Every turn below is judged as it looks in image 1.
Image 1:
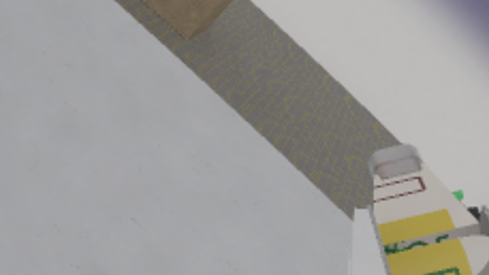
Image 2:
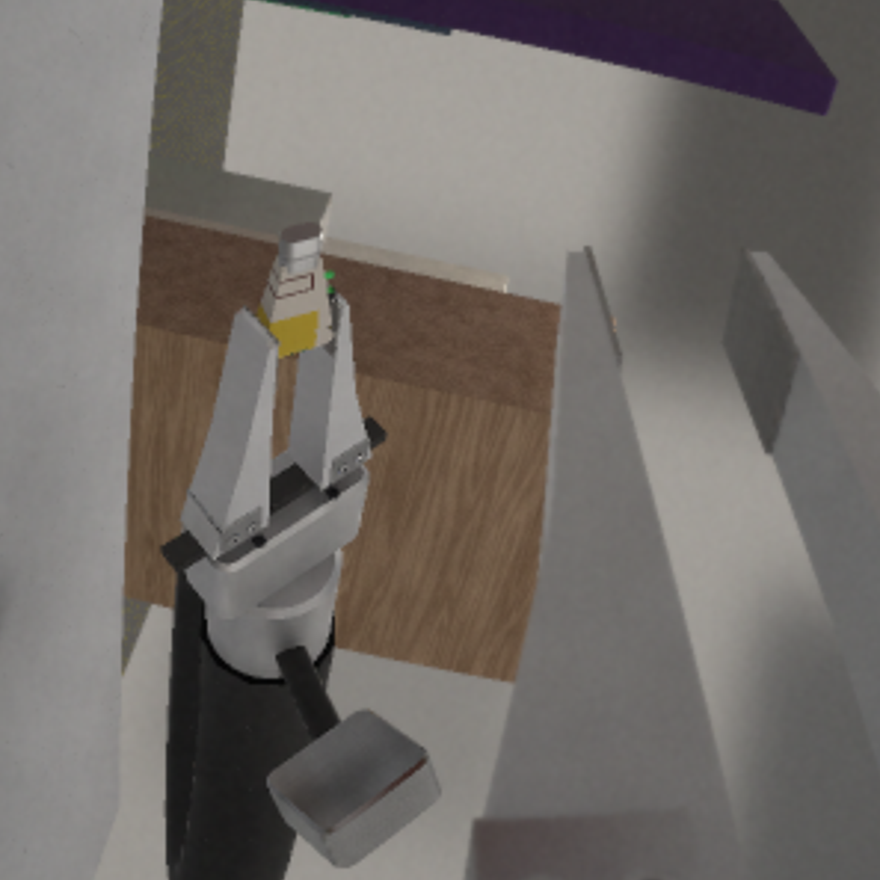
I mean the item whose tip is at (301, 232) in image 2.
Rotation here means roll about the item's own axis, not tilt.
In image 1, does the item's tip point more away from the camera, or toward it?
Away
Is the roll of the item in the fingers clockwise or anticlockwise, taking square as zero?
Anticlockwise
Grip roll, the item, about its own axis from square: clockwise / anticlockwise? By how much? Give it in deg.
Anticlockwise, 16 degrees
